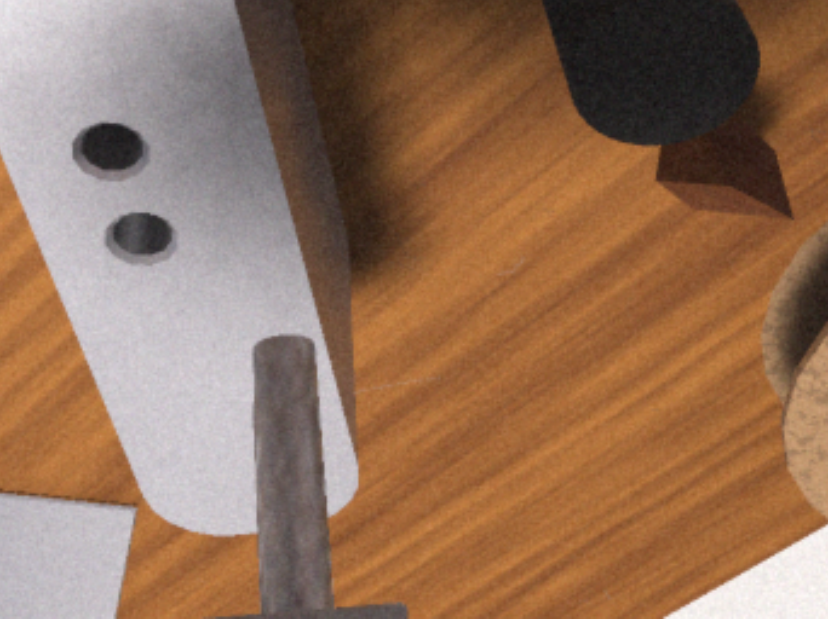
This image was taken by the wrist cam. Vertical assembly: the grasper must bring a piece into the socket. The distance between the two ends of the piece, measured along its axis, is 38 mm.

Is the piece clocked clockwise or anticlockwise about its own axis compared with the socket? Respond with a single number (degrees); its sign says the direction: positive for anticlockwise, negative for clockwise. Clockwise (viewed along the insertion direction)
-12
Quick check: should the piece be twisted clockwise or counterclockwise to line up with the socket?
counterclockwise
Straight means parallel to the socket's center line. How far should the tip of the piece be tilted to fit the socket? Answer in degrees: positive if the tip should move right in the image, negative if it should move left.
+6°
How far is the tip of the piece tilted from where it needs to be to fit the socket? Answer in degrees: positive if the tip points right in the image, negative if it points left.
-6°
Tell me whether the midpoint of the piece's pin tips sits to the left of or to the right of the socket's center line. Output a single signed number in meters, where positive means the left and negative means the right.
-0.0154
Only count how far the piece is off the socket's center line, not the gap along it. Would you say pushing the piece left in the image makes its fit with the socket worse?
No
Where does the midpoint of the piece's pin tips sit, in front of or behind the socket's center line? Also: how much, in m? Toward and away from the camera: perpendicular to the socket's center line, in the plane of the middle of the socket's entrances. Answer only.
In front, 0.0067 m
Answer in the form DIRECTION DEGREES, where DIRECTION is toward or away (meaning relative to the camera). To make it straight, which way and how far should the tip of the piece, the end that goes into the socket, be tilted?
away 18
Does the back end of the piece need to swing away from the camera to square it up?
No
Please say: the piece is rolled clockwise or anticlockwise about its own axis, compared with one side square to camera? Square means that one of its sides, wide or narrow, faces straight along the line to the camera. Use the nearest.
Clockwise
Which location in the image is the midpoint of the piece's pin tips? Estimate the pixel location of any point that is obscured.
(282, 375)
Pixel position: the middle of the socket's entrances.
(126, 196)
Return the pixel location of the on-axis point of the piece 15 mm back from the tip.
(293, 586)
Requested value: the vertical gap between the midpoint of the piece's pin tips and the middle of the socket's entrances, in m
0.0253 m
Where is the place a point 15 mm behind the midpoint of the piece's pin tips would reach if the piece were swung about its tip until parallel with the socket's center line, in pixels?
(279, 557)
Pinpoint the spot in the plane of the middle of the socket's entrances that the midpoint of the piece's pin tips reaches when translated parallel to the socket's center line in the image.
(286, 159)
